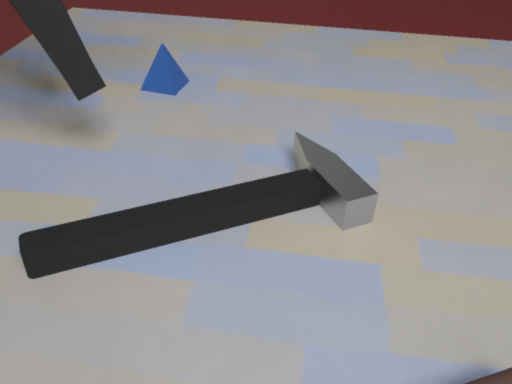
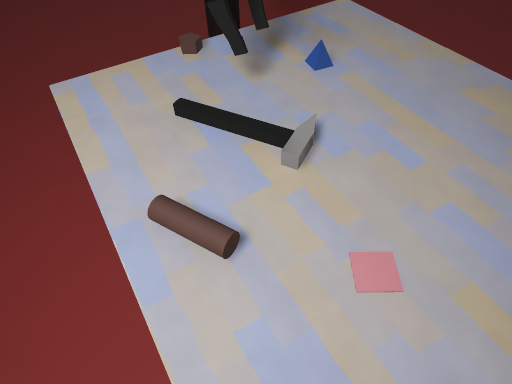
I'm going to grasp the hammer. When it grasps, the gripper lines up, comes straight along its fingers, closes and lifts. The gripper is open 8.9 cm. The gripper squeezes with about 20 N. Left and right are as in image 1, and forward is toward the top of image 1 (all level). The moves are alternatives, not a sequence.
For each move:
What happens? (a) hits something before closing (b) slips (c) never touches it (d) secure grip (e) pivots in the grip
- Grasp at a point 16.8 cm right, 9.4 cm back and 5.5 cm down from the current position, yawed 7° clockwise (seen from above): d
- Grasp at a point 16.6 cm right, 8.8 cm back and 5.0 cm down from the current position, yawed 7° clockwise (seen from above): d
